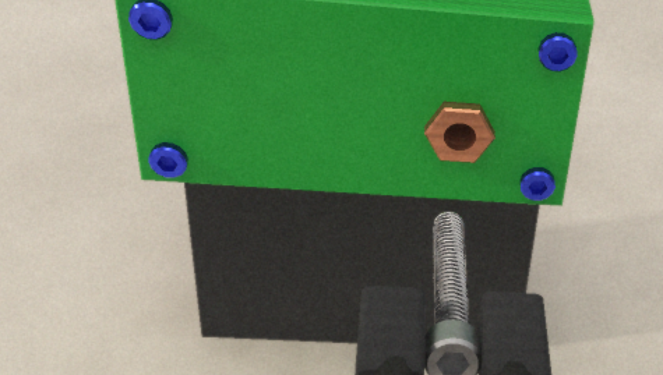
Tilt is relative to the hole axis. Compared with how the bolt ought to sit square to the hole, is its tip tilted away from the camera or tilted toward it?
Away from the camera

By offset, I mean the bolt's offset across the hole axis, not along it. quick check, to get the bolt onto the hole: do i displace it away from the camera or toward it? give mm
toward the camera, 2.8 mm

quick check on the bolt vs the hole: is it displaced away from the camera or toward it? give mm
away from the camera, 2.8 mm

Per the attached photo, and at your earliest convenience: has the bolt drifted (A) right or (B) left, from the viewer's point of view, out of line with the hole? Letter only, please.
B

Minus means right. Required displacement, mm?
-2.1 mm
